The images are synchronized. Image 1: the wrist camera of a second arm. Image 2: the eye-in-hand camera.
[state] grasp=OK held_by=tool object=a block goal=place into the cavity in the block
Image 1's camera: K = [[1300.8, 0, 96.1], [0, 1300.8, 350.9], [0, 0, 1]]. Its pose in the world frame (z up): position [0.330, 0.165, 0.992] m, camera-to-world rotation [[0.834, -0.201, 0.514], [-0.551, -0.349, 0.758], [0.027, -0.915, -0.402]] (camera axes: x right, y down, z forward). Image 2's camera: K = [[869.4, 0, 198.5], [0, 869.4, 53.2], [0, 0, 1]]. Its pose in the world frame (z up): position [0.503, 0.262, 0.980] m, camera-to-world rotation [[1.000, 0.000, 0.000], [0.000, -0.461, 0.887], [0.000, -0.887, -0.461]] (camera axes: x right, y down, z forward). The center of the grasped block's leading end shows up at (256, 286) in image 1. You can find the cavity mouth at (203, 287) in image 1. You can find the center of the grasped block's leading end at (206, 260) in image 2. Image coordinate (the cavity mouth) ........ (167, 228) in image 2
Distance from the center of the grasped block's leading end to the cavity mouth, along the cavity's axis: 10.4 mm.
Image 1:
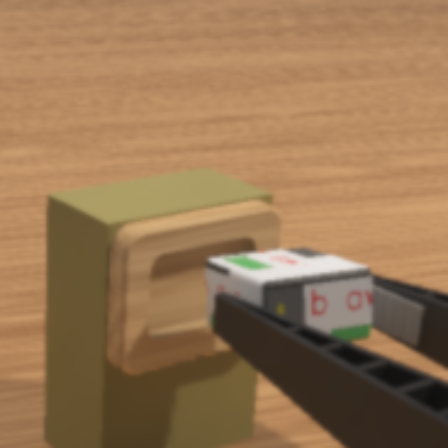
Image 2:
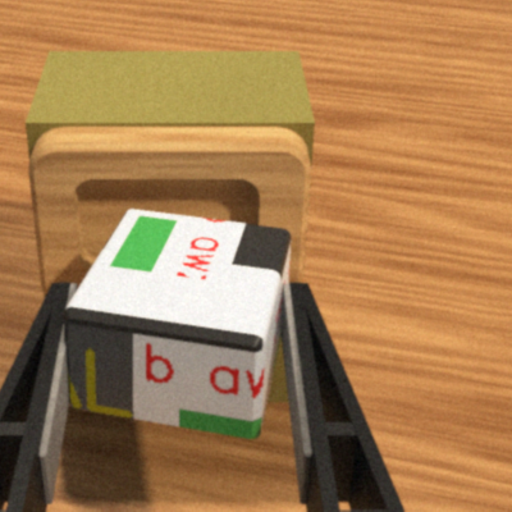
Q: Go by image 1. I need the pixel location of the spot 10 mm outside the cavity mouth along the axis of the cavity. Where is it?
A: (232, 301)
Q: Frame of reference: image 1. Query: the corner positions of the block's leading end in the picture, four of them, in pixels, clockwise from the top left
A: (207, 262), (302, 250), (302, 308), (209, 322)
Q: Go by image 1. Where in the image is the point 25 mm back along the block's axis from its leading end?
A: (315, 310)
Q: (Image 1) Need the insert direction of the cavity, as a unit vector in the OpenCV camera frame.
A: [-0.55, -0.35, 0.76]
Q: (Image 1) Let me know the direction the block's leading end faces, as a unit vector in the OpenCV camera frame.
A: [-0.35, -0.23, 0.91]
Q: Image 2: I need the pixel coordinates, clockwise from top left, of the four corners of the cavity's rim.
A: (72, 178), (260, 178), (256, 275), (80, 275)
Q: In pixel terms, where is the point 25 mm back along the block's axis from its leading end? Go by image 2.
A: (163, 369)
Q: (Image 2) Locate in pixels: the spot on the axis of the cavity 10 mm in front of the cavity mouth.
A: (165, 272)
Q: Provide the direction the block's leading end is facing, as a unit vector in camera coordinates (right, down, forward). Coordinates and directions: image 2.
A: [0.22, -0.30, 0.93]
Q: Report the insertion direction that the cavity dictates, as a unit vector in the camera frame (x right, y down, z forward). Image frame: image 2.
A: [0.00, -0.46, 0.89]
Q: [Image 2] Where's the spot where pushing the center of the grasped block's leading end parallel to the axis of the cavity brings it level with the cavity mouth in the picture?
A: (206, 216)
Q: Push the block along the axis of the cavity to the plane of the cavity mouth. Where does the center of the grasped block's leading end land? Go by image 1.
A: (225, 271)
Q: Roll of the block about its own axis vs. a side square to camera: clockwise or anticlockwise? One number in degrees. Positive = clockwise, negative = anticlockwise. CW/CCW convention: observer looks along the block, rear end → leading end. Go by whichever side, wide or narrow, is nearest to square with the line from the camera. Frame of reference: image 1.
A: -26
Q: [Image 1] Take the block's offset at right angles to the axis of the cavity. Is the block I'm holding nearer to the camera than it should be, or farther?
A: It's farther than it should be.
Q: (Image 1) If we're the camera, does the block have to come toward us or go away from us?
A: toward us
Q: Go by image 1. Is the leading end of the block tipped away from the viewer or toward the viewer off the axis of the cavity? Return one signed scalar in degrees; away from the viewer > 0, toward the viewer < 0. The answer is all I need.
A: 16
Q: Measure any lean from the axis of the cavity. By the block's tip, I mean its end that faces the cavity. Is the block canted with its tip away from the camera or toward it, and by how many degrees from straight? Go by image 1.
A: Tip away from the camera, 16°
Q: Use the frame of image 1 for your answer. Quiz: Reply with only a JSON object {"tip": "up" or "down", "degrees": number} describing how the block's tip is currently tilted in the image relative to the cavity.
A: {"tip": "down", "degrees": 2}
